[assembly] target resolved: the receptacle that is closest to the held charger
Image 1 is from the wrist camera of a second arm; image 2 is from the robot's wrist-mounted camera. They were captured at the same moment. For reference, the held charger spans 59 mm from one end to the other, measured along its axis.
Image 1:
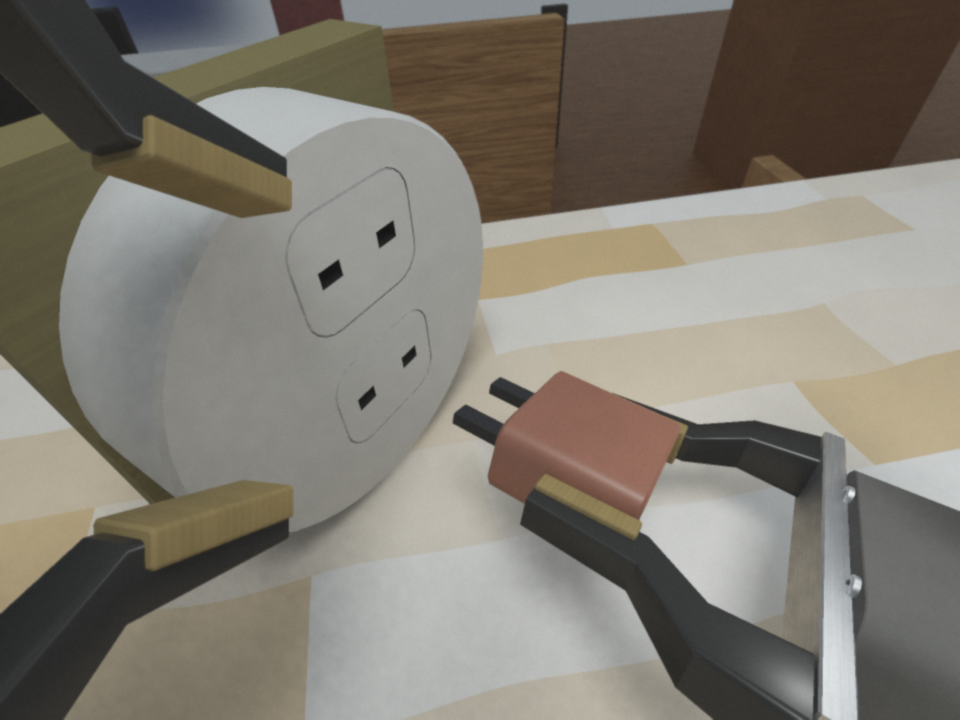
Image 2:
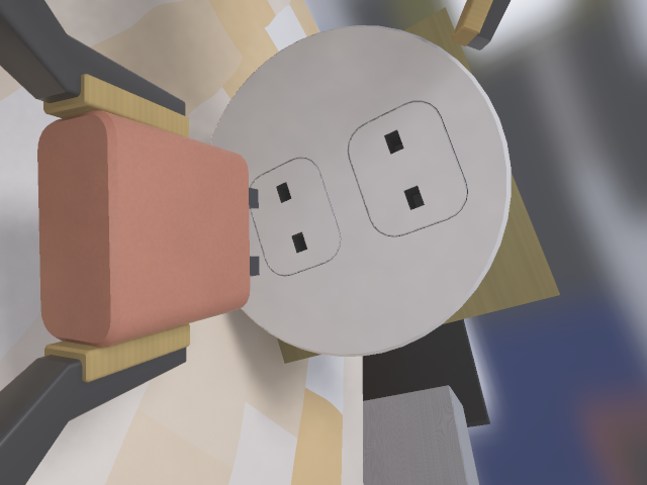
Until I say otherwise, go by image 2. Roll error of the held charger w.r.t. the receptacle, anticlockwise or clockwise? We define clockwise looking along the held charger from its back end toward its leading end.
Clockwise
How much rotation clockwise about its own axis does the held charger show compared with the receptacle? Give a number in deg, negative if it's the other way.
19
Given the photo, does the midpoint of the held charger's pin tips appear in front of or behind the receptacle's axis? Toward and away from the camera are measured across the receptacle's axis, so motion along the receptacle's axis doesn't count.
In front
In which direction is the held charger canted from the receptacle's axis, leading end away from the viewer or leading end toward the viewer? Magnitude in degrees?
2° toward
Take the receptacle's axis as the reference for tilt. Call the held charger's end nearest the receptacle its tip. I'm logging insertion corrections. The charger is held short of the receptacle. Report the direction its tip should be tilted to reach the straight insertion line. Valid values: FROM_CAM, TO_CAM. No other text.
FROM_CAM
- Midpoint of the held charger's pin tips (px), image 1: (476,398)
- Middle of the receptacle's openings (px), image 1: (389,376)
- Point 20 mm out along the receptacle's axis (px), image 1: (436,400)
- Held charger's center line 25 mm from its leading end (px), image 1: (545,432)
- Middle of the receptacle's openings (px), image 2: (291,217)
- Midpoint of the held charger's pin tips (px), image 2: (254,232)
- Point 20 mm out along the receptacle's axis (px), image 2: (265,214)
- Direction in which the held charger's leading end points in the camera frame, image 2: [0.43, -0.02, 0.90]
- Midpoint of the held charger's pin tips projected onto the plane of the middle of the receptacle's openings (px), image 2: (297,233)
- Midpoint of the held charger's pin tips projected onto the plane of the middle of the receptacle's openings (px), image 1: (402,363)
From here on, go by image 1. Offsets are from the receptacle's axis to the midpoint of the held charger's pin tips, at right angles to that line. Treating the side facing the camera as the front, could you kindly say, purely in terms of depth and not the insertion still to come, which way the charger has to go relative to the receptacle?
Toward the front
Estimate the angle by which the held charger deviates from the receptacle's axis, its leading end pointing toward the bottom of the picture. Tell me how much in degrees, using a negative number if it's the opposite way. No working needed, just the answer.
-1
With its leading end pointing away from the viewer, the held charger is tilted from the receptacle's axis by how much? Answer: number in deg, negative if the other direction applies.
-2
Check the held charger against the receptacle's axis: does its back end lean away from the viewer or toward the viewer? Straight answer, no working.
Away
